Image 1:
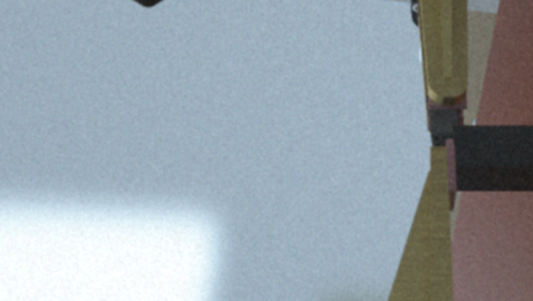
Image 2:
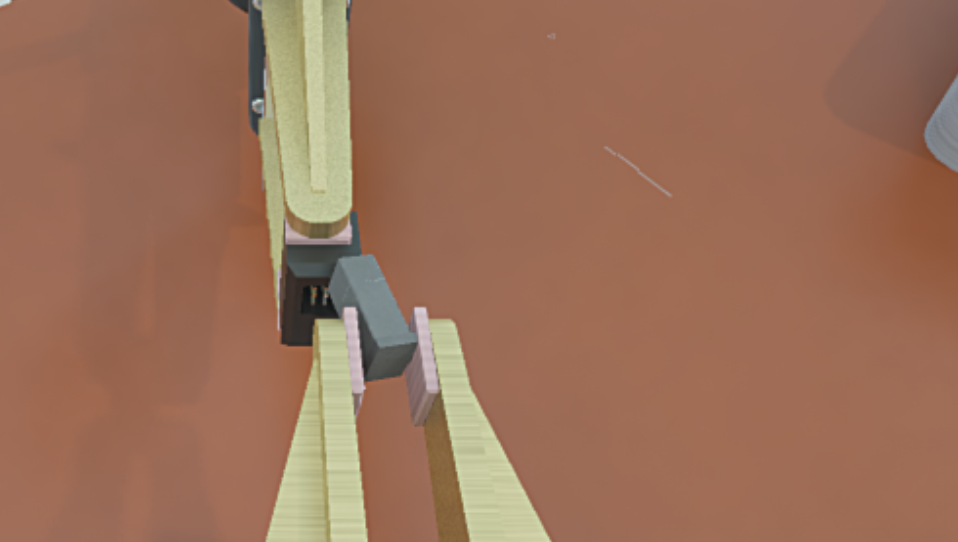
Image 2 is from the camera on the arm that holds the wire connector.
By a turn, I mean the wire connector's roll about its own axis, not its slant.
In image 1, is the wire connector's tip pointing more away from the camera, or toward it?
Toward

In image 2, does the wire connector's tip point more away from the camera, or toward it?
Away

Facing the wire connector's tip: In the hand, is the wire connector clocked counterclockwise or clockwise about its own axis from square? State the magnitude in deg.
8.2 deg counterclockwise
